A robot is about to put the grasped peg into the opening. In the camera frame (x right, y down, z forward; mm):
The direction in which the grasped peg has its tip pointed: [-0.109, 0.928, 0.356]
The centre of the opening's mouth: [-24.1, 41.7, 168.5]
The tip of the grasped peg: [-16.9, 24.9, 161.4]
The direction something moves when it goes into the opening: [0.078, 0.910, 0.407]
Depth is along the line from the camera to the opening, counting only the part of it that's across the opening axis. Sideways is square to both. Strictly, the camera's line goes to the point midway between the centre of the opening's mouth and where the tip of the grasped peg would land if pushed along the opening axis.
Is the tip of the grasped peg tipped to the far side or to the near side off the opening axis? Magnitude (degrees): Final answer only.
Near side, 1°

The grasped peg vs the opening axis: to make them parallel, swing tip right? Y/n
Yes

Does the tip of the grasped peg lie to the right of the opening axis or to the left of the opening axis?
Right
